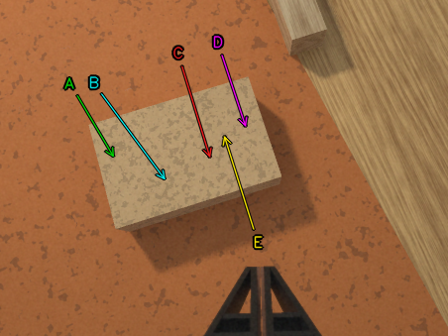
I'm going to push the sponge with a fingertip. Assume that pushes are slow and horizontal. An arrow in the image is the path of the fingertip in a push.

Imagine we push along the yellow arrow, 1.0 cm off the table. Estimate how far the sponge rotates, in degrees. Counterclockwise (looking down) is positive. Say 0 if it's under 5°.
30
